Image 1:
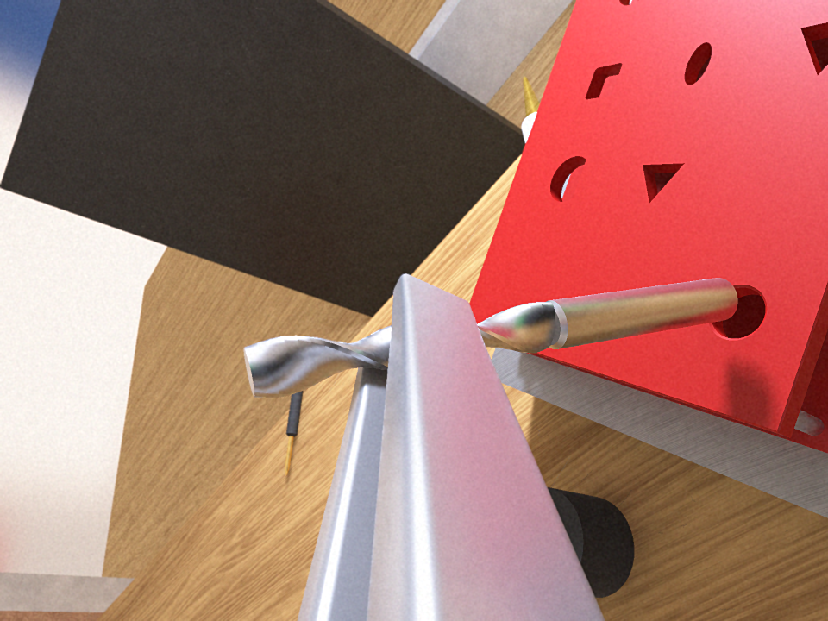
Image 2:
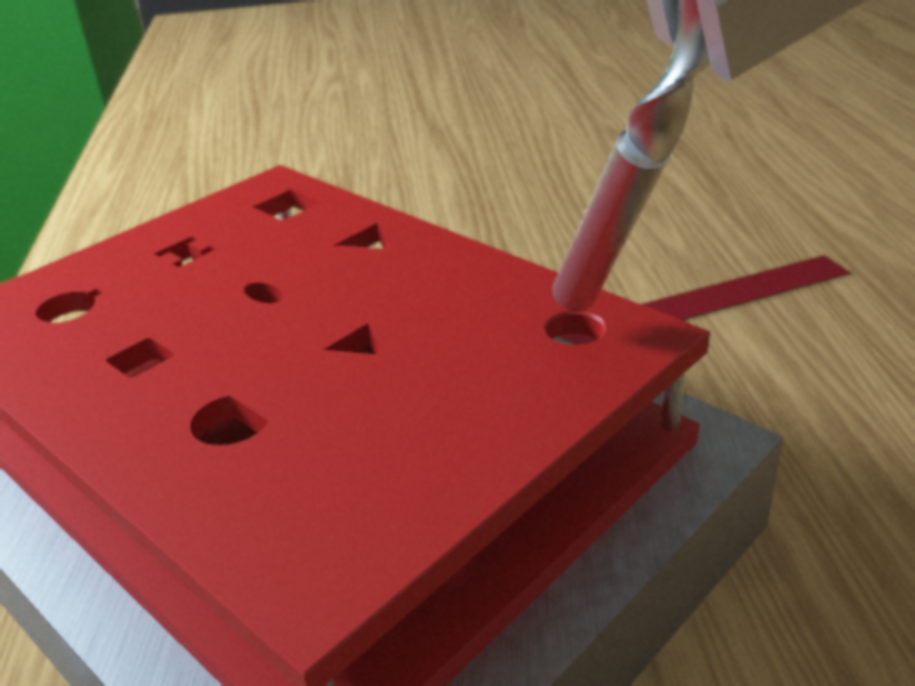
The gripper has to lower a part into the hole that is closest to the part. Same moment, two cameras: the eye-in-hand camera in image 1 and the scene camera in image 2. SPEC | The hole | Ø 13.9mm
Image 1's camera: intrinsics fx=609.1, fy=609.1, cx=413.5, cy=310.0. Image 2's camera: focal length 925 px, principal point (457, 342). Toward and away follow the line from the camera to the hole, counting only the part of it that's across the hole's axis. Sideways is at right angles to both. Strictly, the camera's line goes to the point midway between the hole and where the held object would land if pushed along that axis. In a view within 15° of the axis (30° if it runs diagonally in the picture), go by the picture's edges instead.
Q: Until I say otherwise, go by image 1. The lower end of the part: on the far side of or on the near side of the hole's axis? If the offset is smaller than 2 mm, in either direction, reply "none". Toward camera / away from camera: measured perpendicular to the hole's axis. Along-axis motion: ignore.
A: none

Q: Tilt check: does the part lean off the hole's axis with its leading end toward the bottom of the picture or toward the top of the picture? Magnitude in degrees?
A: 27° up
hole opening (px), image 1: (736, 312)
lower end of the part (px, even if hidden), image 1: (722, 298)
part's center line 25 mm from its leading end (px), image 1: (645, 310)
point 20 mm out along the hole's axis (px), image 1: (695, 288)
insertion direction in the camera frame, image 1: [0.78, 0.29, 0.55]
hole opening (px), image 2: (575, 327)
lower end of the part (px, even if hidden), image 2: (573, 295)
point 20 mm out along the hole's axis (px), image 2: (576, 256)
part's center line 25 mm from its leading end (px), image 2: (603, 231)
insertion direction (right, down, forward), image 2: [0.06, 0.82, 0.57]
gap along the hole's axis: 8.7 mm
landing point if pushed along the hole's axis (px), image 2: (572, 325)
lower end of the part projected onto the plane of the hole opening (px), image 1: (738, 308)
